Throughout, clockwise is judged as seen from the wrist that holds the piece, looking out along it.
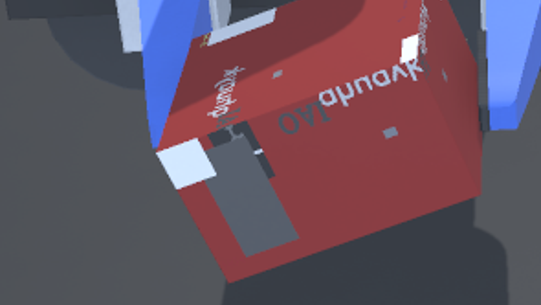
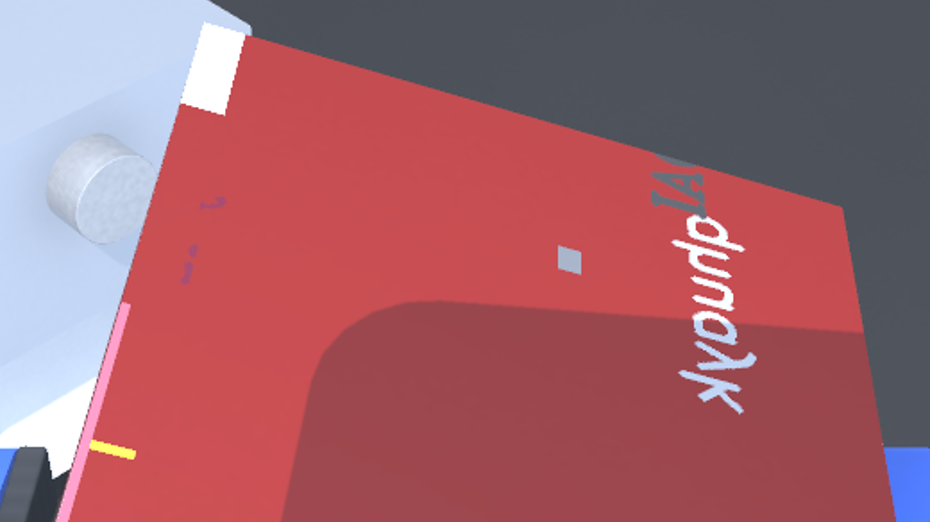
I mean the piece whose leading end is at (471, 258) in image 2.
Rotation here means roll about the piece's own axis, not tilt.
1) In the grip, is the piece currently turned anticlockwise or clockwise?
clockwise
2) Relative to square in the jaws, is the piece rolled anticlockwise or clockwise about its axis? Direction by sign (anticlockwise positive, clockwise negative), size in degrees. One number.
-19
